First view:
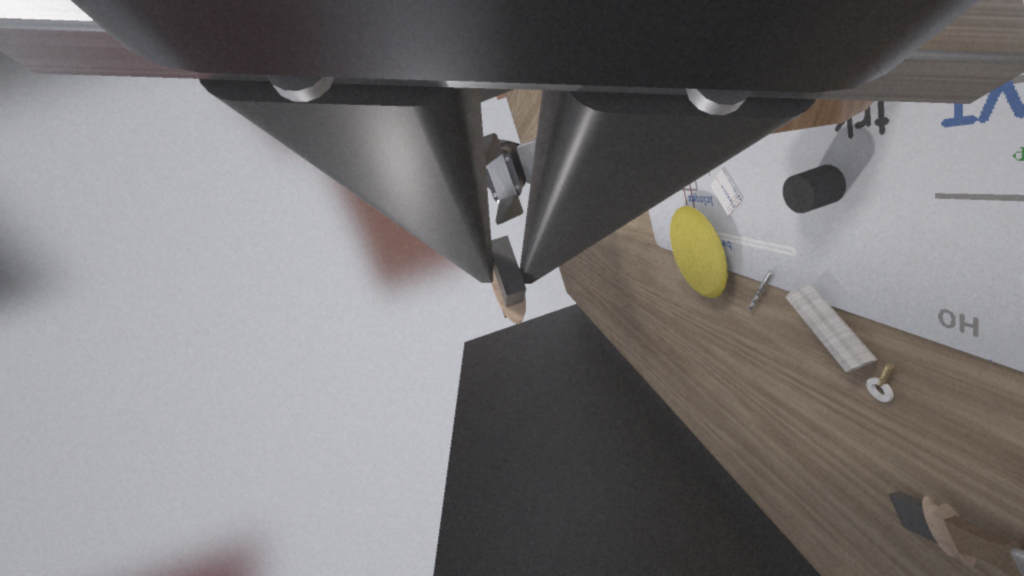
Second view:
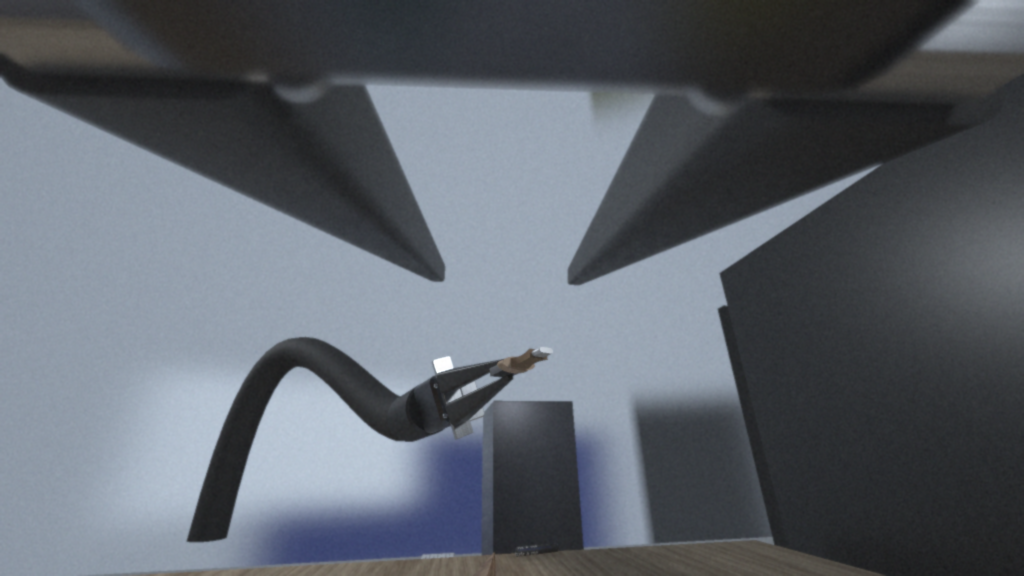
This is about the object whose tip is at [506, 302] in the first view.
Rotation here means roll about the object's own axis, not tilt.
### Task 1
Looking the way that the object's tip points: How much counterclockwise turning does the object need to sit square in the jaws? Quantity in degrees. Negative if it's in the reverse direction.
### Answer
-20
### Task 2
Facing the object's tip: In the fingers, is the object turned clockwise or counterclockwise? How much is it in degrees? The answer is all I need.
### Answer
Clockwise, 20°
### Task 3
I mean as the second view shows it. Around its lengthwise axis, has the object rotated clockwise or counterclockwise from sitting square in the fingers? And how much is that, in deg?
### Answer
Clockwise, 20°
